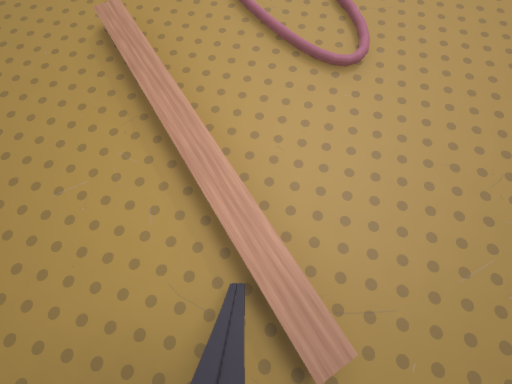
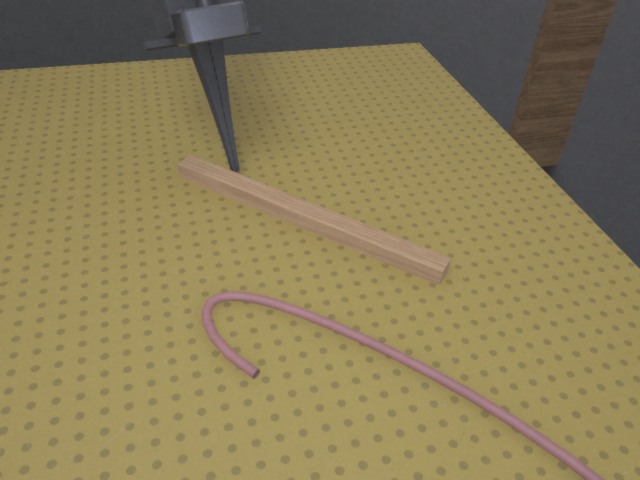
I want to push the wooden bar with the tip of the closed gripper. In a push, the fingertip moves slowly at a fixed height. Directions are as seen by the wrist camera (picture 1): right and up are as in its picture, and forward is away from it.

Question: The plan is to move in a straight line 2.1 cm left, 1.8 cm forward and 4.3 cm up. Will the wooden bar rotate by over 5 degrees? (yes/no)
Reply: no

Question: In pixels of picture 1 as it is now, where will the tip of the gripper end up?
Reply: [196, 184]
